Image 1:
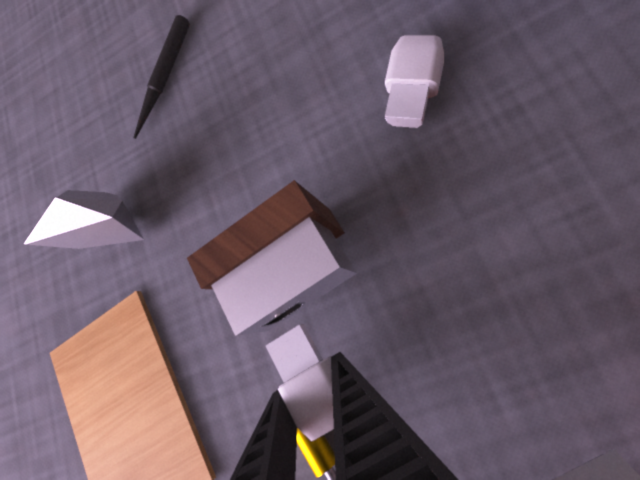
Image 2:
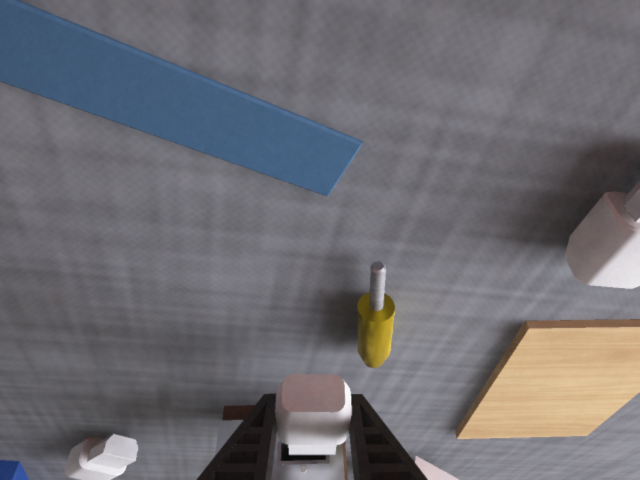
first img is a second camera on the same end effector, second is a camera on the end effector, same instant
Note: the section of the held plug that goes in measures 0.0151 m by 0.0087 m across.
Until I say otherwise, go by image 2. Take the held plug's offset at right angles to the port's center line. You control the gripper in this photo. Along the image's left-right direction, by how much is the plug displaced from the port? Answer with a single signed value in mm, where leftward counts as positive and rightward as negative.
-3.1 mm
